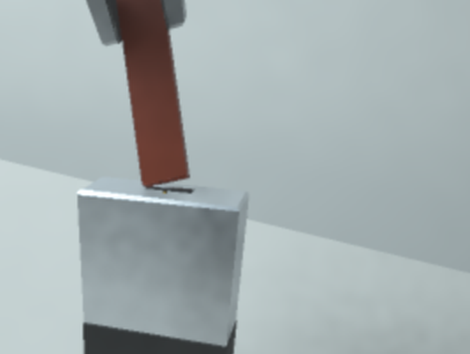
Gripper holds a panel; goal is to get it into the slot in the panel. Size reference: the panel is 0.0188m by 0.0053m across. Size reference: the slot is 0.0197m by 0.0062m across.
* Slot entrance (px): (169, 188)
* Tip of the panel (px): (166, 181)
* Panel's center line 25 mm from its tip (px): (157, 120)
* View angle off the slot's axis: 75°
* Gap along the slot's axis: 4.3 mm
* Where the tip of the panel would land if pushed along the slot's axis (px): (165, 192)
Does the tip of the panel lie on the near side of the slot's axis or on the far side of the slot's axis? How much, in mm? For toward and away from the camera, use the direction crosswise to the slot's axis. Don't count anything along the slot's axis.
Hard to tell from this view: probably between 9.0 mm to the near side and 3.0 mm to the far side. A closer look or another angle would help.
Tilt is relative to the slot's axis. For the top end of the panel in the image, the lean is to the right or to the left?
left
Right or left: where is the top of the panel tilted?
left
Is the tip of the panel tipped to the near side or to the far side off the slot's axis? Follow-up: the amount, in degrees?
30° to the near side
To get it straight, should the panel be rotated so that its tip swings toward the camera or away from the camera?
Away from the camera
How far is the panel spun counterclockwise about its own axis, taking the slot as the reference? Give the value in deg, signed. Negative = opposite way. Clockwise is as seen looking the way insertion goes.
1
